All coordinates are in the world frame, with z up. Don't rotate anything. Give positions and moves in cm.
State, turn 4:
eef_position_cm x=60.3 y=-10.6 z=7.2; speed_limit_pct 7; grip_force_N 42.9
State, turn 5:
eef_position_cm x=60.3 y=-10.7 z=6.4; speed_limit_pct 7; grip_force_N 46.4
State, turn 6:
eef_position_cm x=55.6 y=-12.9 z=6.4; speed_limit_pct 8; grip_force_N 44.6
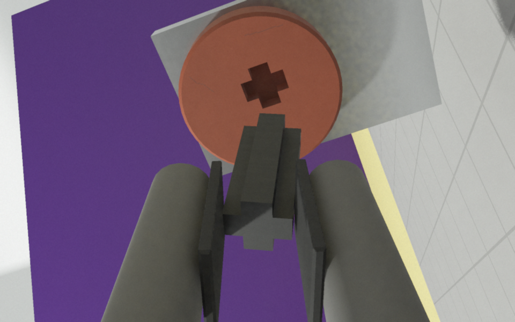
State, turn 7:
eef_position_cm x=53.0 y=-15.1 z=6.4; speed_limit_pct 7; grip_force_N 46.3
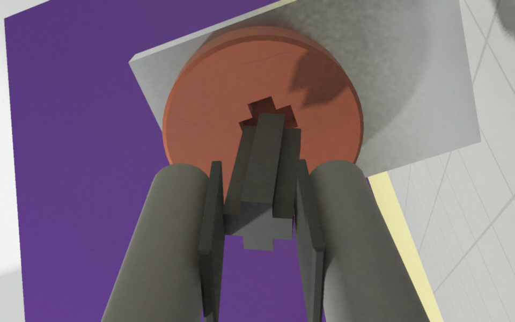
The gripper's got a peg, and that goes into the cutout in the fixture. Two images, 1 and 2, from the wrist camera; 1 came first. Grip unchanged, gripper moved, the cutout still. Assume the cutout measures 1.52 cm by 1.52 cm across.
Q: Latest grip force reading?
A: 46.3 N

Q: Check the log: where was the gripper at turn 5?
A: x=60.3 y=-10.7 z=6.4
